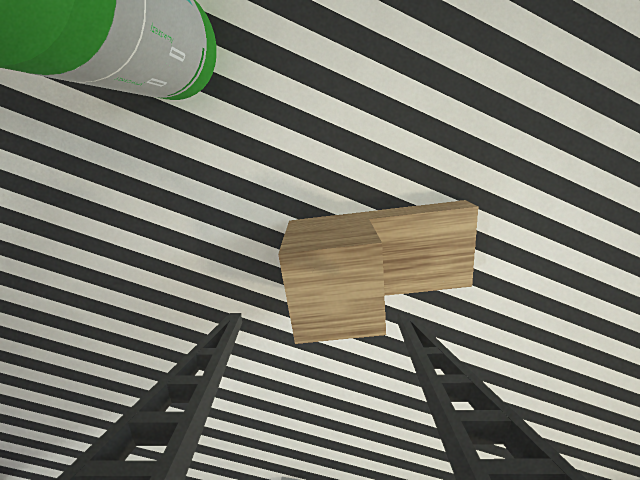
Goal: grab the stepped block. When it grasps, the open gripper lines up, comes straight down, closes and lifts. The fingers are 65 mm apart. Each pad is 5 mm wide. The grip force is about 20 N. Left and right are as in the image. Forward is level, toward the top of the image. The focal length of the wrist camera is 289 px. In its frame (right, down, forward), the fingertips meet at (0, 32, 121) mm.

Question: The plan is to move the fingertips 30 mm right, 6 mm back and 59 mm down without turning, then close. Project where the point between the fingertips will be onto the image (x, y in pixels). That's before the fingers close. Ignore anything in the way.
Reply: (367, 266)

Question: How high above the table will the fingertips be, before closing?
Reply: 19 mm

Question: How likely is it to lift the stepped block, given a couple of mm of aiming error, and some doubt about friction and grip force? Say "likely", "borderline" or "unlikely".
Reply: unlikely

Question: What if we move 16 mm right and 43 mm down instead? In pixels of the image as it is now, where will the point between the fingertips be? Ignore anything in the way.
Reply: (347, 269)

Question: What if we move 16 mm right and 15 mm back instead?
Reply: (355, 345)

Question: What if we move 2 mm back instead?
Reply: (319, 322)

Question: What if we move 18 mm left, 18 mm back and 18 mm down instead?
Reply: (283, 325)
